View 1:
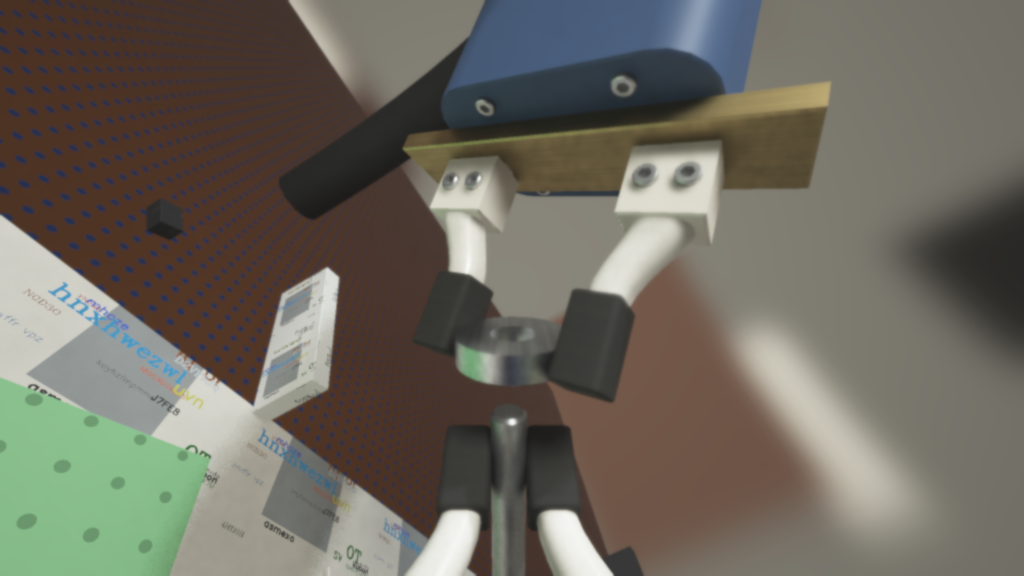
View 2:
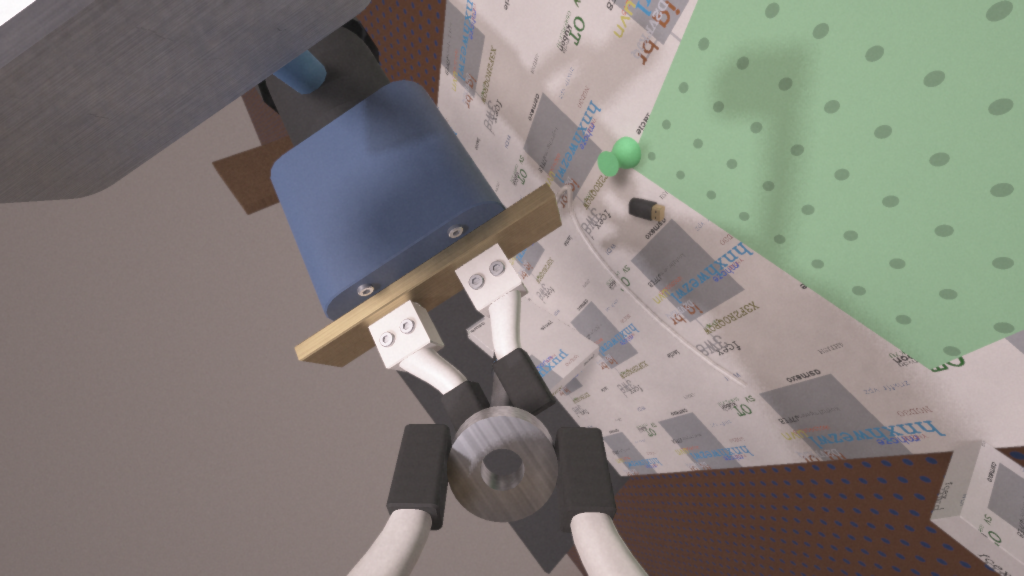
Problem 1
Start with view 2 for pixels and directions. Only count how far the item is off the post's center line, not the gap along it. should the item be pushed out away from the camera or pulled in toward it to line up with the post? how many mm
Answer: pulled in toward the camera, 2 mm
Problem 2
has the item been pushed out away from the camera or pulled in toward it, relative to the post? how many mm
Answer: pushed out away from the camera, 2 mm
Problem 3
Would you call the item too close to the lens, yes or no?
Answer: No
